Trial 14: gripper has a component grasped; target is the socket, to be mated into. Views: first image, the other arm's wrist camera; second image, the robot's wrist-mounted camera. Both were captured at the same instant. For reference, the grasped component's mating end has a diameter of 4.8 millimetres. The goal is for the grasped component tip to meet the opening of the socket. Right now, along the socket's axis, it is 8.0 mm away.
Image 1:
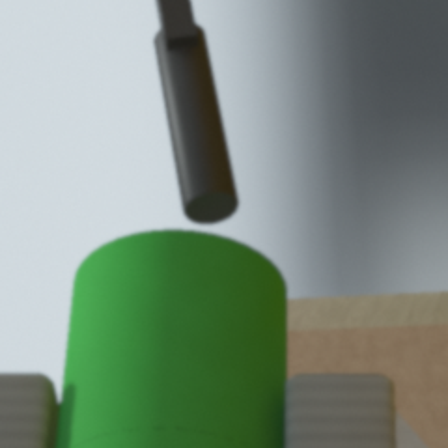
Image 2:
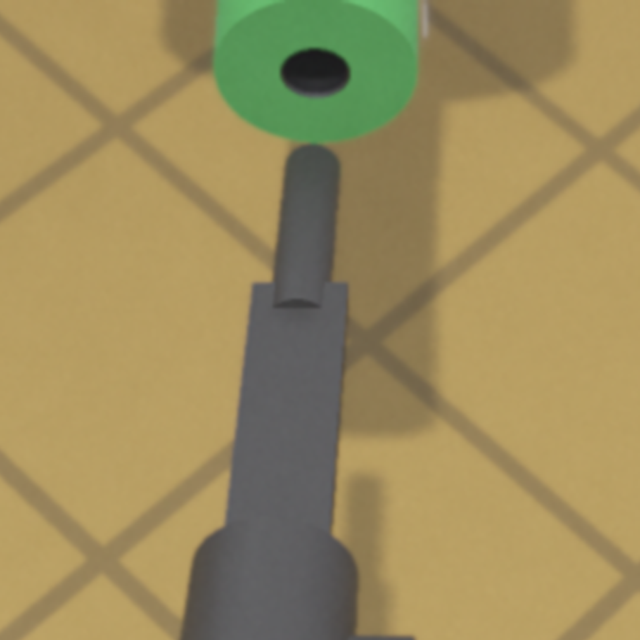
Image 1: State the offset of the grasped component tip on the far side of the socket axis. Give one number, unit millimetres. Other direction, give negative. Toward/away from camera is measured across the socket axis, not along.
0

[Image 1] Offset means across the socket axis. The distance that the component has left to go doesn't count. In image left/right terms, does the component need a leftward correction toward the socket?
Yes
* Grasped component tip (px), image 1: (211, 208)
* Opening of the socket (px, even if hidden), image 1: (180, 291)
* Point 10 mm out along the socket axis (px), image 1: (186, 190)
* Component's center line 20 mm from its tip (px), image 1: (177, 29)
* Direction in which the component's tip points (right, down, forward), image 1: [0.15, 0.76, -0.63]
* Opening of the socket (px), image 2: (315, 73)
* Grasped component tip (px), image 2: (312, 165)
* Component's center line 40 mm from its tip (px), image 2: (279, 527)
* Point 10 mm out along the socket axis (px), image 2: (312, 166)
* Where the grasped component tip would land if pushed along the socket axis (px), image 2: (315, 91)
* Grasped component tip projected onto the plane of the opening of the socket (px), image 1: (207, 290)
